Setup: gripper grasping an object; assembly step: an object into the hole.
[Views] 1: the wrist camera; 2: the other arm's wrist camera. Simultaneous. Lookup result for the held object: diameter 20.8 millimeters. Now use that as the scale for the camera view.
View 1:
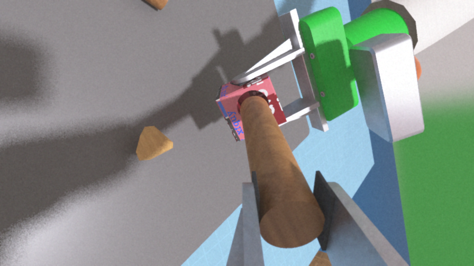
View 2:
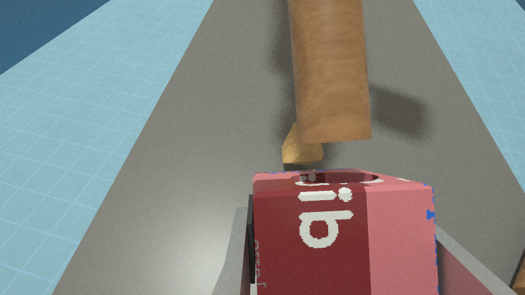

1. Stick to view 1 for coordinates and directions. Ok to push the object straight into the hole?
Yes. It's lined up and straight, so slide it straight in.
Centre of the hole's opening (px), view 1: (253, 106)
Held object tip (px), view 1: (254, 109)
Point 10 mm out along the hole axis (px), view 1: (253, 110)
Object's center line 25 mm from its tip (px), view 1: (258, 123)
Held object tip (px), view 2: (334, 140)
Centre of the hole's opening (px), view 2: (332, 176)
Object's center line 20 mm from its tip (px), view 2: (329, 73)
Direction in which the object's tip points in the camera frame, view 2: [0.08, 1.00, 0.02]
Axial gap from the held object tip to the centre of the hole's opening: 11 mm
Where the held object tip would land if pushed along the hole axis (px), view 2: (335, 177)
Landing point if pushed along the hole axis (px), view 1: (253, 105)

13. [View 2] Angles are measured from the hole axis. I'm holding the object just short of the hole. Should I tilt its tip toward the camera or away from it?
Toward the camera.
